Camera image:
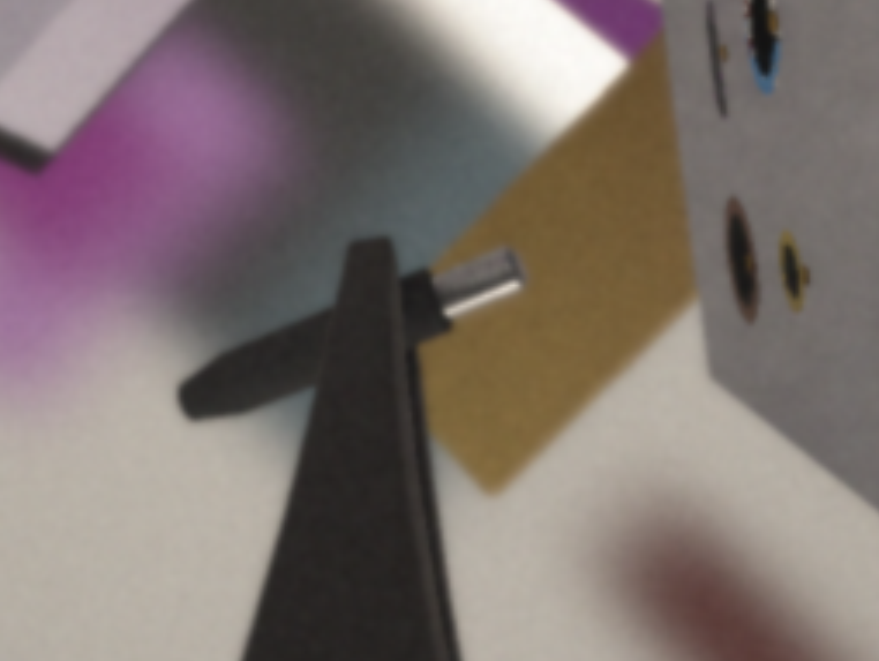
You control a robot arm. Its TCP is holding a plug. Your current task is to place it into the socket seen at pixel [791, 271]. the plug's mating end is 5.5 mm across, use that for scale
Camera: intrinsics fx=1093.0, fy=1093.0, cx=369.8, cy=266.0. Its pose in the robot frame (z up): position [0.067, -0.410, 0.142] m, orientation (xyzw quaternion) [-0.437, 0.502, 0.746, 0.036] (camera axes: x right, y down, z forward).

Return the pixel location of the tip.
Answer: (521, 264)

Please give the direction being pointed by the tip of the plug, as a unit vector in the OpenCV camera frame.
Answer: [0.87, -0.38, -0.31]

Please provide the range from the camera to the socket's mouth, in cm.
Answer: 12.5 cm

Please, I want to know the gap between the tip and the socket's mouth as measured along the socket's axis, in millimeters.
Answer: 27.9 mm

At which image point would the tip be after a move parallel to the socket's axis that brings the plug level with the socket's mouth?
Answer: (766, 231)

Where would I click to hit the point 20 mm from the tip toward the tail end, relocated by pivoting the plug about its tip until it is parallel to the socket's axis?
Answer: (352, 287)

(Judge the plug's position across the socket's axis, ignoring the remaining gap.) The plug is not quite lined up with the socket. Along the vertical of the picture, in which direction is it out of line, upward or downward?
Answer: Upward

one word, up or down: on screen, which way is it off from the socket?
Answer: up

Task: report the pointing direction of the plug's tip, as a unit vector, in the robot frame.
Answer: [-0.16, -0.39, -0.91]

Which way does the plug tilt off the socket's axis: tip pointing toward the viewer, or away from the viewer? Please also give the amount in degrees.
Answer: toward, 13 degrees

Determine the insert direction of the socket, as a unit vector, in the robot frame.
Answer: [-0.47, -0.40, -0.79]

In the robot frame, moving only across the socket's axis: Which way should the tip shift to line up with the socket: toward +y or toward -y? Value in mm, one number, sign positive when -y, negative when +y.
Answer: 8.6

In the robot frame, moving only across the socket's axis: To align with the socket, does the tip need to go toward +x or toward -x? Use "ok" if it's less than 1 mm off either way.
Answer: +x

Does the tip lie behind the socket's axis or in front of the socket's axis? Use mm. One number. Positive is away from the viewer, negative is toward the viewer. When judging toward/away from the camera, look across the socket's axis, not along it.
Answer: 8.2
